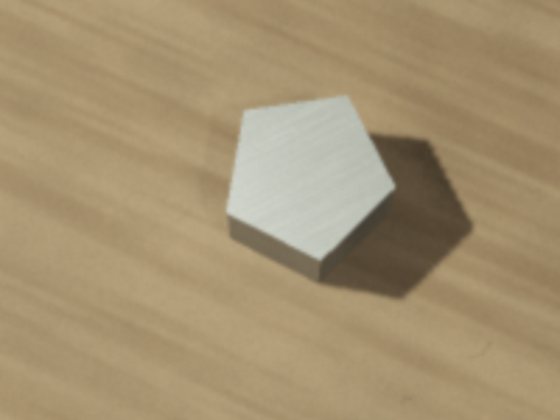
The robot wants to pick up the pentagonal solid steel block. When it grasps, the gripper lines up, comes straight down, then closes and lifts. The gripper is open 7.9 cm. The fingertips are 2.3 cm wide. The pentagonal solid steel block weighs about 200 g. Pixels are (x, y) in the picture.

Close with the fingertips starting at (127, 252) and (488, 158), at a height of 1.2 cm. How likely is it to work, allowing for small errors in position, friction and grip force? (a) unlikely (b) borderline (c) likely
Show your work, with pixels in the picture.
Way in: clear.
The fingers overlap it by 2.1 cm from their tips.
Width at the pads: 3.3 cm
Once gripped, the pads press on it head-on.
Weight: about 200 g
Center of mass: (305, 188), 0.4 cm horizontally from the middle of where it's gripped
The pads can hold that.
Answer: c
